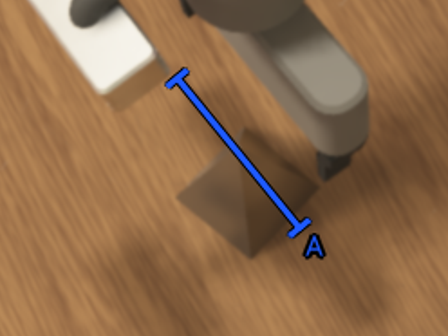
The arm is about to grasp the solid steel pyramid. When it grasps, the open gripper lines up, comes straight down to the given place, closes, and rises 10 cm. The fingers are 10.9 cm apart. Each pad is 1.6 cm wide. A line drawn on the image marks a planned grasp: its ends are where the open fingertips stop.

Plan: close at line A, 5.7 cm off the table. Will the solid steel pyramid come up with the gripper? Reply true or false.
false
